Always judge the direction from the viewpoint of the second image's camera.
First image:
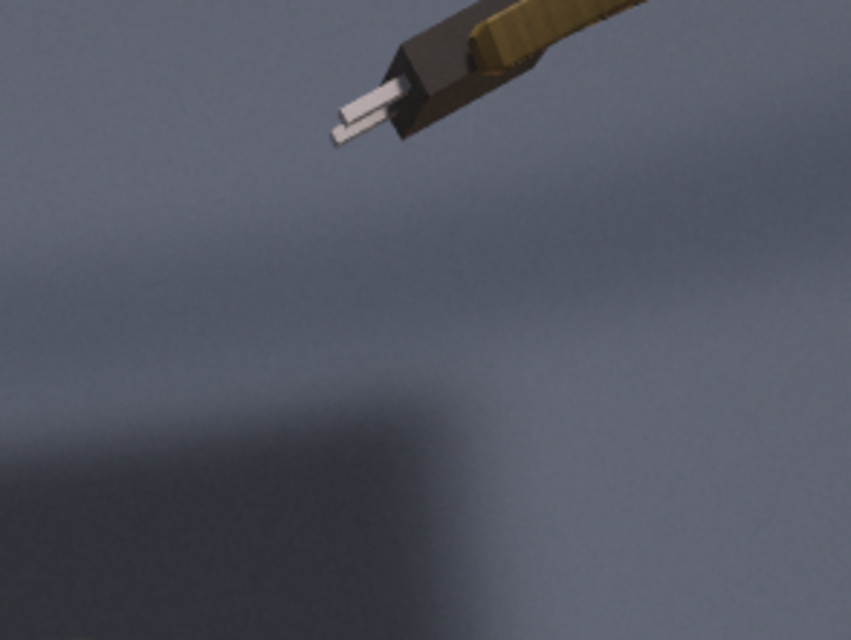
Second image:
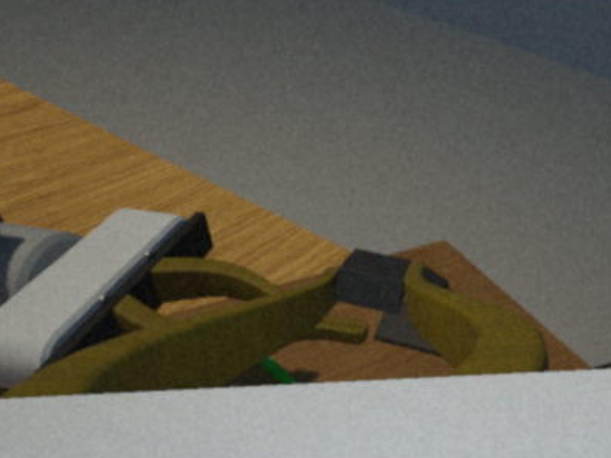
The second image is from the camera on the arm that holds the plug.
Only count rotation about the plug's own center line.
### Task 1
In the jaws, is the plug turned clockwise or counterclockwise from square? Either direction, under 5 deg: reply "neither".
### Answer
clockwise
